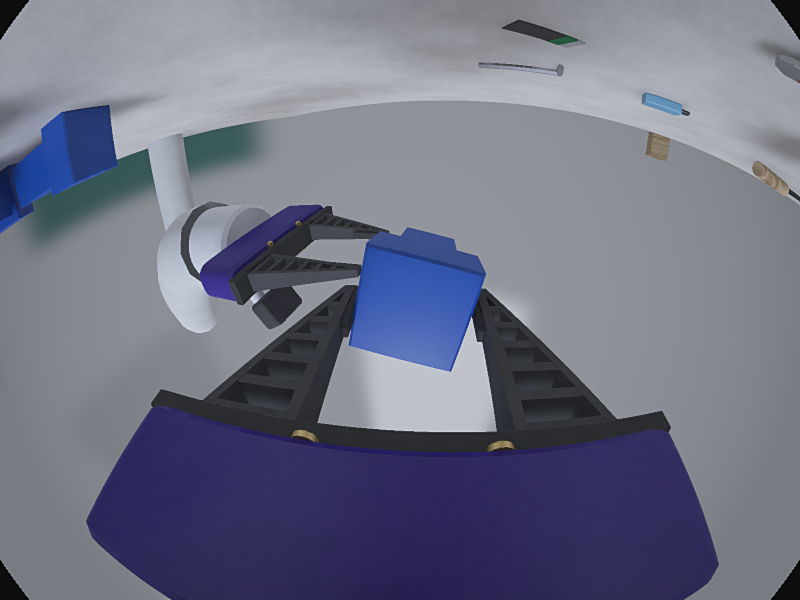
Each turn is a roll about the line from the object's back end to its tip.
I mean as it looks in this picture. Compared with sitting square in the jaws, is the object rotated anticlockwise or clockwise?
clockwise
